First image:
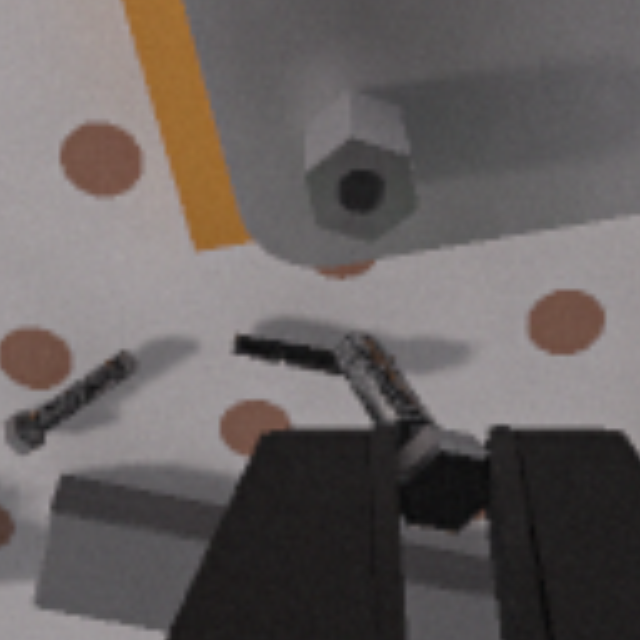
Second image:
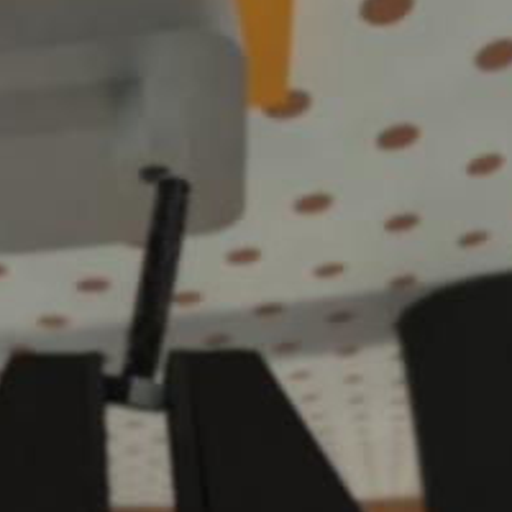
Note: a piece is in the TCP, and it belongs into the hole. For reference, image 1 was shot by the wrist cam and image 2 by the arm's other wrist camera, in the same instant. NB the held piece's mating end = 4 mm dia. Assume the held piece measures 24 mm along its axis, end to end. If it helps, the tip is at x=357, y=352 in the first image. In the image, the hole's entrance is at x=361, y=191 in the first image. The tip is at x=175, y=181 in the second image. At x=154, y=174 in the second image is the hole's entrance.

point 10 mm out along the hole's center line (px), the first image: x=364, y=247
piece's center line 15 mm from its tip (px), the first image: x=409, y=431
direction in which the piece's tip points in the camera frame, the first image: [-0.21, -0.24, 0.95]
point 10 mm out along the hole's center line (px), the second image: x=160, y=248
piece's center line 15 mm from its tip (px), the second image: x=149, y=321
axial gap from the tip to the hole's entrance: 7.8 mm
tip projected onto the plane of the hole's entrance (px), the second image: x=168, y=120
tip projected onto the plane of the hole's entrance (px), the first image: x=355, y=303
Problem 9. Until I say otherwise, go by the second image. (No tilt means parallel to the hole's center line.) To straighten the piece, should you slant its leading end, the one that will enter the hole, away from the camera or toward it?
away
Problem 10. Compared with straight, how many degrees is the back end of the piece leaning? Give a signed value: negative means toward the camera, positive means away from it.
+9°
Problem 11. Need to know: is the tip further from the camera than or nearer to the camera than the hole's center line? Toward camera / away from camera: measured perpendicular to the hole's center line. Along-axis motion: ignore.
nearer
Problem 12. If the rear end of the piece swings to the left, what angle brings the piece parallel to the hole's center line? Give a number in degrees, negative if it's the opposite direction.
-15
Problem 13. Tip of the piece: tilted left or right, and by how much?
Right by 15°
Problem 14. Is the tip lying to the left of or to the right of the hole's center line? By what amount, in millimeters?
right, 2.4 mm
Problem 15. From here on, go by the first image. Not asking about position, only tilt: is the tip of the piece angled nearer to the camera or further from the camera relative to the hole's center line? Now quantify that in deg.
further, 11 degrees
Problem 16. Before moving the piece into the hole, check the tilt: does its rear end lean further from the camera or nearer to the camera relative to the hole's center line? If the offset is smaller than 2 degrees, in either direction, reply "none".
nearer
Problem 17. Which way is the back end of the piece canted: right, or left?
It's canted right.
